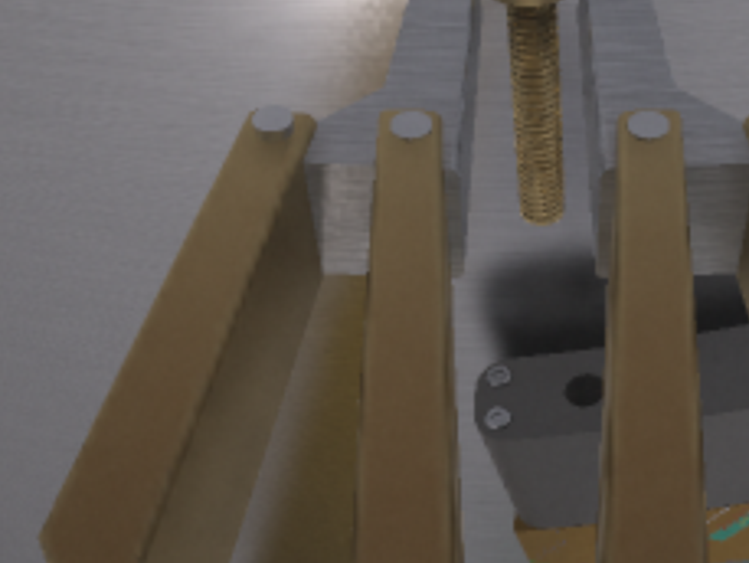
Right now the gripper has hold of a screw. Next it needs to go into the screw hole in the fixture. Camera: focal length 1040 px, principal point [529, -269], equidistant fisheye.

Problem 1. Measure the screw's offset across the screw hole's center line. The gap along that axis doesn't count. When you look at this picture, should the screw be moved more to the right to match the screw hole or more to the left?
left
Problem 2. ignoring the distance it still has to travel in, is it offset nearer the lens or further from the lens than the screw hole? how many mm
nearer the lens, 2.9 mm
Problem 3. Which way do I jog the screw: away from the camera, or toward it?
away
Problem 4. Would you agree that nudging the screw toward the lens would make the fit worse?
Yes
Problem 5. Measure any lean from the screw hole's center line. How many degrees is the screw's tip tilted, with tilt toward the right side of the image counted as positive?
-8°
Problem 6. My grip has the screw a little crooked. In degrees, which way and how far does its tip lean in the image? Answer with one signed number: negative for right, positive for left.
8°
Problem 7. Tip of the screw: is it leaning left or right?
Left.
